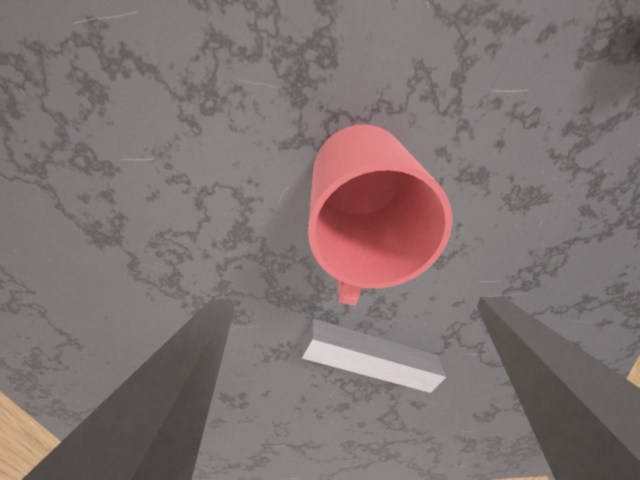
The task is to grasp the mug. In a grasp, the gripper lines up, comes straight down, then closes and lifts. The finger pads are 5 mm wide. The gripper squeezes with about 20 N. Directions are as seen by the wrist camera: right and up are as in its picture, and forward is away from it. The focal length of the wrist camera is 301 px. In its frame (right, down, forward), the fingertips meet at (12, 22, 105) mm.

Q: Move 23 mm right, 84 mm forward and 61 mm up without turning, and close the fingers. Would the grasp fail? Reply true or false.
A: false

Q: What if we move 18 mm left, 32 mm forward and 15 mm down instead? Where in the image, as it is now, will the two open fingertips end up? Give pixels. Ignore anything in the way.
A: (213, 323) and (401, 321)

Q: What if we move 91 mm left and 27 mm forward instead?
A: (43, 291) and (236, 289)
